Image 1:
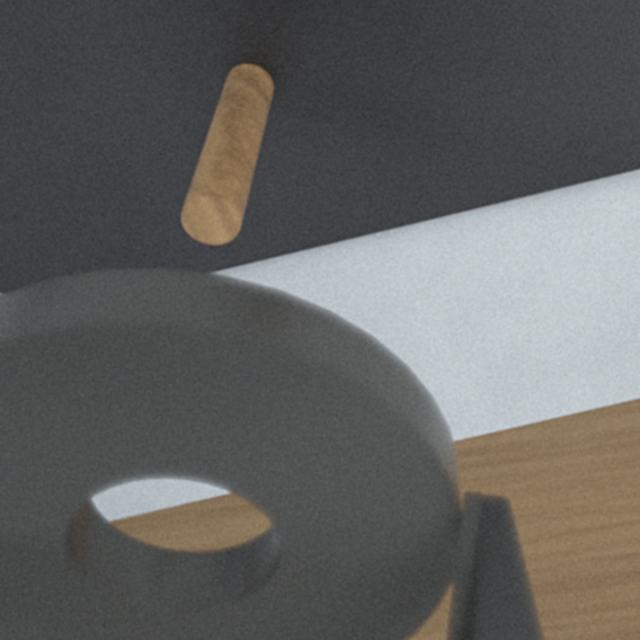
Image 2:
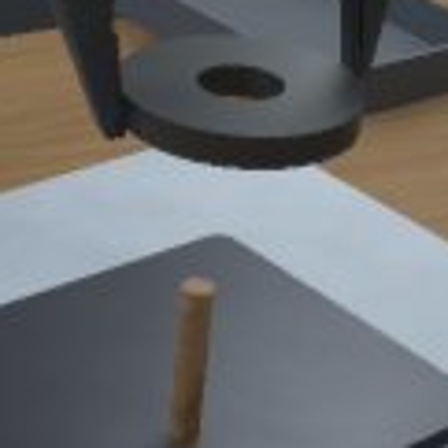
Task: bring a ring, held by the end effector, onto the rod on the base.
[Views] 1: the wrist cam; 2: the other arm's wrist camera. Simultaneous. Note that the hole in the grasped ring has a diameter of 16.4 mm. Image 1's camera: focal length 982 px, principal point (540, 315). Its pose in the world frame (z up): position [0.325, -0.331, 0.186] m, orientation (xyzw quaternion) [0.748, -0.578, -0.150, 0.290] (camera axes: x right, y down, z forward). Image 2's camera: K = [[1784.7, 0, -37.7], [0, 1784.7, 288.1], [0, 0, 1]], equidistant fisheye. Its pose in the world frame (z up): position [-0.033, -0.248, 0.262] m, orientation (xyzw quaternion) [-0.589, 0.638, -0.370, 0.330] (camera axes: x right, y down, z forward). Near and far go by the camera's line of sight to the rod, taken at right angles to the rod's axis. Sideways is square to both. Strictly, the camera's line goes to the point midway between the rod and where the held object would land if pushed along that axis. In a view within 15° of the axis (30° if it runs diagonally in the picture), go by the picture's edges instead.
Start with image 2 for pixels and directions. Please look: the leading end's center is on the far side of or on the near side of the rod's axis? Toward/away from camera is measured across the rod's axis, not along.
near side
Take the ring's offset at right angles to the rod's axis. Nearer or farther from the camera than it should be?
nearer
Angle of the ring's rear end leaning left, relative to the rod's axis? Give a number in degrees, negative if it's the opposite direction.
0
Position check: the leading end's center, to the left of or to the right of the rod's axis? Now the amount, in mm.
right, 5 mm
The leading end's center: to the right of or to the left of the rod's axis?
right
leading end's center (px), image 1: (189, 488)
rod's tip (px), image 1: (211, 220)
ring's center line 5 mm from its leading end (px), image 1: (179, 534)
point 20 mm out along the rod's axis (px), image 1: (179, 329)
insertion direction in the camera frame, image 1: [-0.11, -0.61, 0.79]
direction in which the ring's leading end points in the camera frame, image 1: [-0.11, -0.61, 0.79]
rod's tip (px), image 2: (198, 286)
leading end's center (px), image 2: (238, 115)
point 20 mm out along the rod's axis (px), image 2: (206, 195)
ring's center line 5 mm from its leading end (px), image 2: (240, 90)
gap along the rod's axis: 38 mm
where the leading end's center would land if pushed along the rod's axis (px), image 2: (220, 292)
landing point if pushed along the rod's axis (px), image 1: (245, 244)
